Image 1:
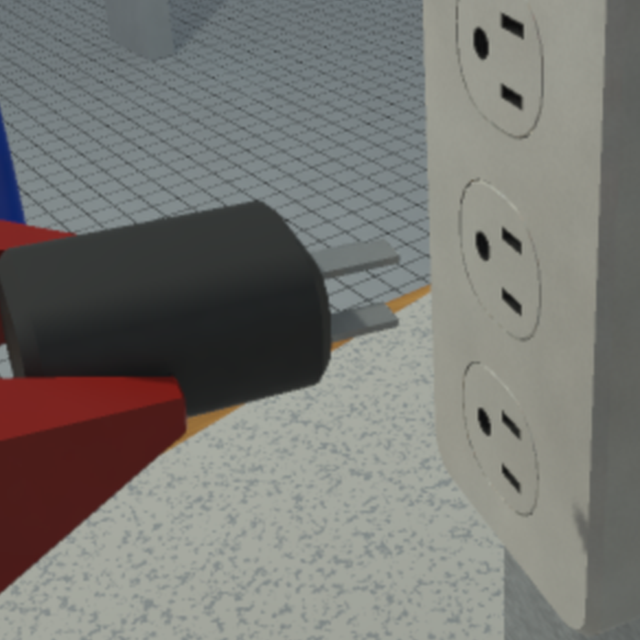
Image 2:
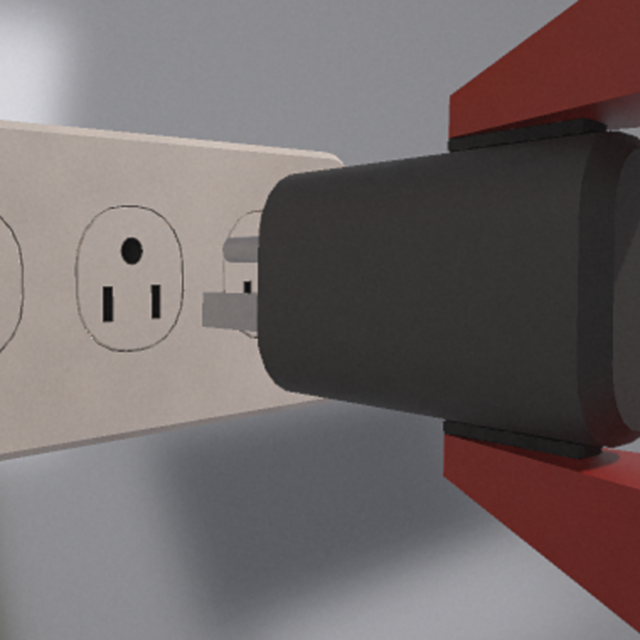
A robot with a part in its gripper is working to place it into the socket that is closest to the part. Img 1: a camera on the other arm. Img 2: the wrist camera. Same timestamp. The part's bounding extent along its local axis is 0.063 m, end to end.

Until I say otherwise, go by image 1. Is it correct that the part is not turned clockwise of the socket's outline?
No
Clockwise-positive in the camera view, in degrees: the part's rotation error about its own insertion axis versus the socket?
2°
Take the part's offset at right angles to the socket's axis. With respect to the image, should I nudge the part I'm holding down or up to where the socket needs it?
down
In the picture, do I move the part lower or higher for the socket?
Move it lower in the picture.
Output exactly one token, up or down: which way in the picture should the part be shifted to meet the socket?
down
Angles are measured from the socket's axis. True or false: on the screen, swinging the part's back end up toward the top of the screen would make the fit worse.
True
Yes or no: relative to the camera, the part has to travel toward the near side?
No
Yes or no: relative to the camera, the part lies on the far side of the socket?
No
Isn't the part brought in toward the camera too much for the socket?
Yes
